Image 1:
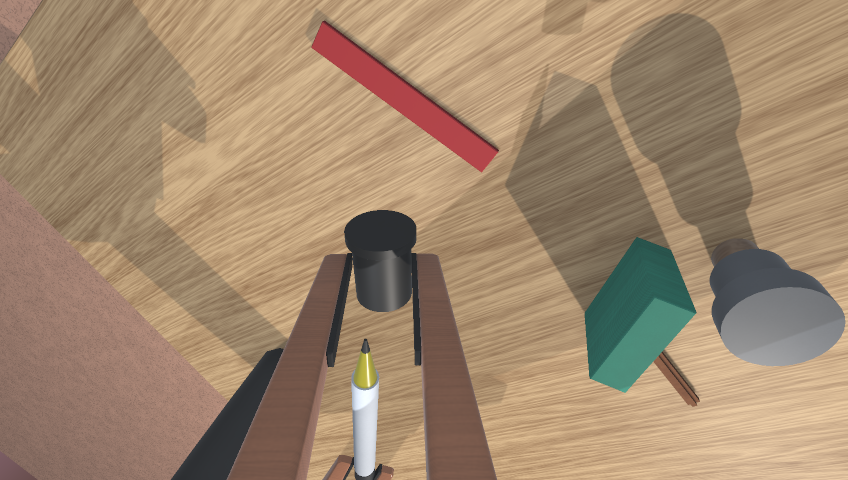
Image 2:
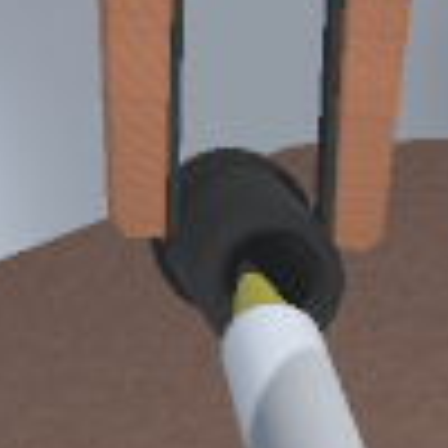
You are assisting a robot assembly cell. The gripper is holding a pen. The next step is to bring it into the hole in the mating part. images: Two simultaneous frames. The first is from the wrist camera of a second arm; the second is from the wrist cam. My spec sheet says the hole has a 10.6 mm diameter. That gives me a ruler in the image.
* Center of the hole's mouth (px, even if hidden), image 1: (384, 292)
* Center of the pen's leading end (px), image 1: (365, 339)
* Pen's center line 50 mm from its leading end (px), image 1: (365, 413)
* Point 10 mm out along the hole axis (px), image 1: (385, 314)
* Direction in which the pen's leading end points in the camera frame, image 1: [0.09, -0.74, -0.67]
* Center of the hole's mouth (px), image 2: (271, 282)
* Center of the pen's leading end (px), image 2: (245, 266)
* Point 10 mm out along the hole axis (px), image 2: (290, 306)
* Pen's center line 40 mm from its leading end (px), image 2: (297, 427)
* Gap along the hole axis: 15 mm
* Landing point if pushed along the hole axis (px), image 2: (217, 230)
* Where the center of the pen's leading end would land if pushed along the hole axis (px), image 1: (362, 305)
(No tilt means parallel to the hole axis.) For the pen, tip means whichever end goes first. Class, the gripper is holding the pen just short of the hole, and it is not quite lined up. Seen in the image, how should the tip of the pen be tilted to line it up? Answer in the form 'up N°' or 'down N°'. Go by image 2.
down 5°
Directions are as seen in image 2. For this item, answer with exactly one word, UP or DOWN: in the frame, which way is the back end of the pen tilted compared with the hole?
DOWN
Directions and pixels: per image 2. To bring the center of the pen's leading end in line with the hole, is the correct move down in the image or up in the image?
Down
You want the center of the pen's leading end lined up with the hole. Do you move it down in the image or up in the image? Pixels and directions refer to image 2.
Down
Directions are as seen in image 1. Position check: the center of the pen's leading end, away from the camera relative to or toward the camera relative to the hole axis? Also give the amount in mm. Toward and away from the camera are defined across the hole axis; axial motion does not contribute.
Toward, 5 mm
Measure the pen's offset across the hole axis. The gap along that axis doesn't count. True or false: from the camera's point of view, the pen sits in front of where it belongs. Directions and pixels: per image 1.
True
